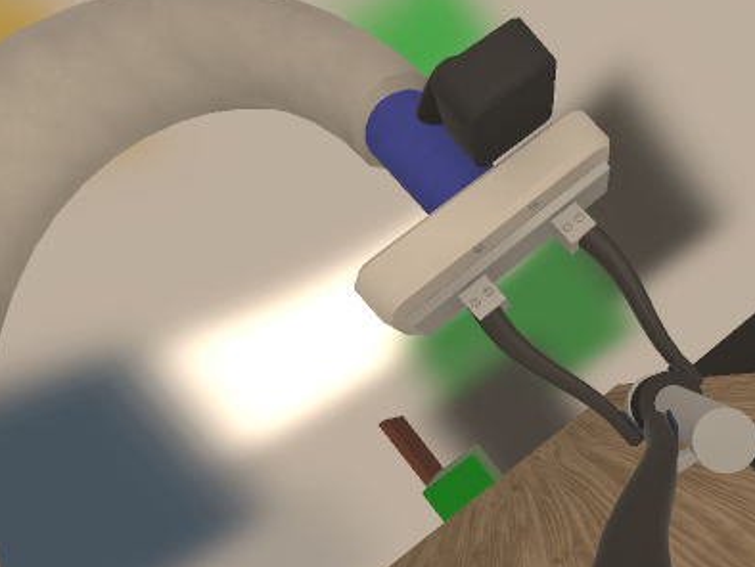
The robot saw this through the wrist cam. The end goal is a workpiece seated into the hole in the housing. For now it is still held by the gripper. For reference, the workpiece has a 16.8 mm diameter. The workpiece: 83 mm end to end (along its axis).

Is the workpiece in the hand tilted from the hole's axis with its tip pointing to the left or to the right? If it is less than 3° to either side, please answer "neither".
right

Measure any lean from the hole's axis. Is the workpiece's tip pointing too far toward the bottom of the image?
No
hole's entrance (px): [672, 404]
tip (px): [673, 403]
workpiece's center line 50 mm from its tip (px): [697, 420]
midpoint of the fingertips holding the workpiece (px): [694, 423]
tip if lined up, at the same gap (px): [673, 403]
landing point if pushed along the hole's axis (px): [672, 403]
